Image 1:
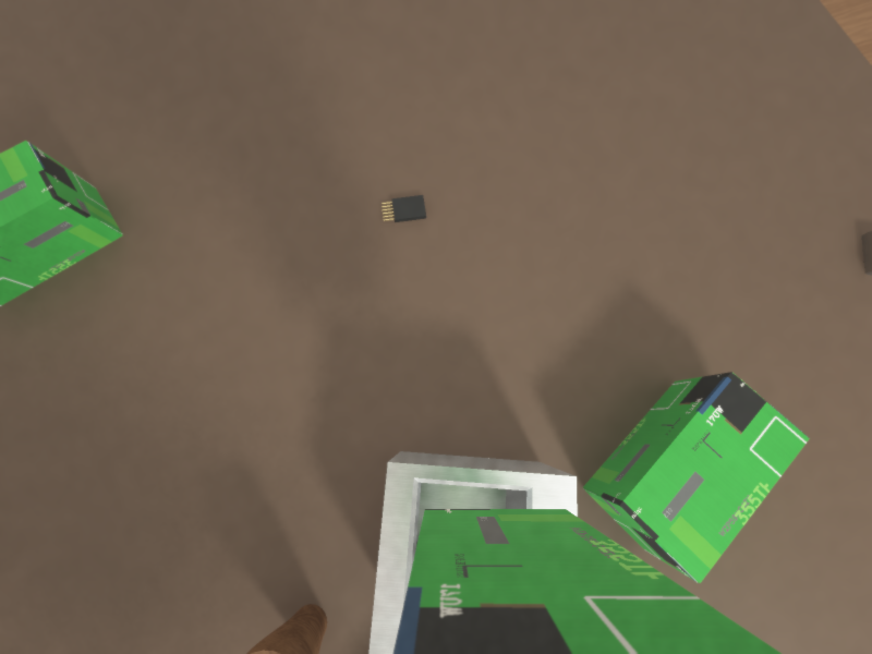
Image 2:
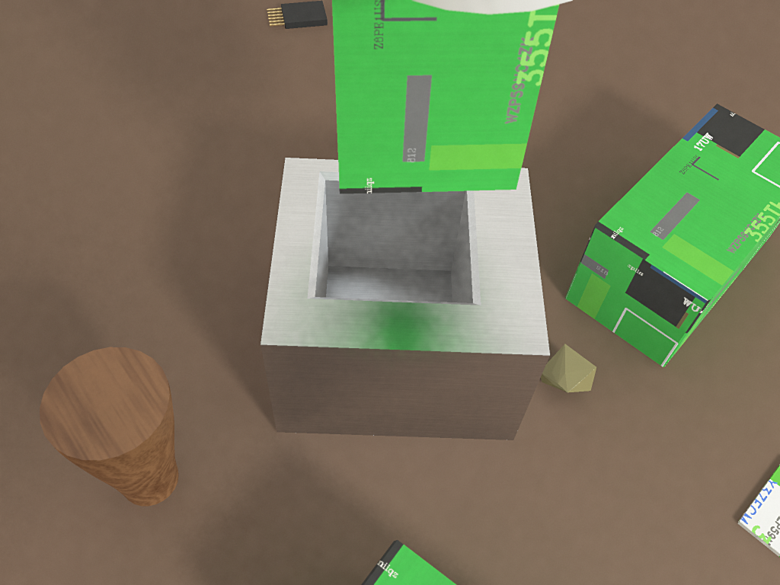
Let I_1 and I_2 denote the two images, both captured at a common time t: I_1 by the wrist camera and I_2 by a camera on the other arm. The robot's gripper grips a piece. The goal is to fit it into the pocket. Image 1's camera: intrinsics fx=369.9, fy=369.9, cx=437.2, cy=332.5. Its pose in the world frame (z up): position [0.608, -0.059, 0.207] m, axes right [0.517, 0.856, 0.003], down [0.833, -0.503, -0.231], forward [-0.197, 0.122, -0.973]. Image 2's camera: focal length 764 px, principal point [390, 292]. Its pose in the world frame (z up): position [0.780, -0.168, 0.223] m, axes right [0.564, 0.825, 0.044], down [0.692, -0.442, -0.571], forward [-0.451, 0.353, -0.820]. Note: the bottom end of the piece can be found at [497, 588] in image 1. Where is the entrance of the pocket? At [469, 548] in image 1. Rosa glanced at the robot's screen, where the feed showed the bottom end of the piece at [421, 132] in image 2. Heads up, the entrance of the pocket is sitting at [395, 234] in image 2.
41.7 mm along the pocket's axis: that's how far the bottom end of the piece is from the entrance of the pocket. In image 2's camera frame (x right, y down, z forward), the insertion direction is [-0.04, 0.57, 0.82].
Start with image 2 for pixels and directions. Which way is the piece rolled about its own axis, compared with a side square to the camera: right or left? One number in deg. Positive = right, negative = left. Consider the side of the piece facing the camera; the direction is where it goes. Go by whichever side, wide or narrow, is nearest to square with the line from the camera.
7.8
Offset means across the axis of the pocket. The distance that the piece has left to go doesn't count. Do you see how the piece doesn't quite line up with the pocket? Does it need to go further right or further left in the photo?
It needs to go further left.
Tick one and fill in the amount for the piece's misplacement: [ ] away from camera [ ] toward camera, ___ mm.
Away from camera, 2 mm
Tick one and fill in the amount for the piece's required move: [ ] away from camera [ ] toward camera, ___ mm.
Toward camera, 2 mm
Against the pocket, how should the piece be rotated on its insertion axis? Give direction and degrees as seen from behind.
Clockwise 4.3°
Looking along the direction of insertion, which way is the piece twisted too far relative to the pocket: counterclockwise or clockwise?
counterclockwise
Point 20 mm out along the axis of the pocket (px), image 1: [474, 566]
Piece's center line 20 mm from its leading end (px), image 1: [509, 621]
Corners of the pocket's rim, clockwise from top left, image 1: [418, 483], [527, 491], [525, 618], [407, 608]
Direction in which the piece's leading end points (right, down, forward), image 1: [0.01, 0.25, 0.97]
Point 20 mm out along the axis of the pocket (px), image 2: [399, 191]
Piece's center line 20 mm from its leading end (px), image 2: [425, 72]
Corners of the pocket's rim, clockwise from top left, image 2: [325, 176], [467, 182], [473, 299], [314, 293]
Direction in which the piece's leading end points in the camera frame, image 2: [-0.03, 0.58, 0.81]
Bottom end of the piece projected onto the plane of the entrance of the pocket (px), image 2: [410, 230]
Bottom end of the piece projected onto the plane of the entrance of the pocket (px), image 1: [481, 544]
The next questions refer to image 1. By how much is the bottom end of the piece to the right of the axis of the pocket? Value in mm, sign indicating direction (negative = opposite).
5
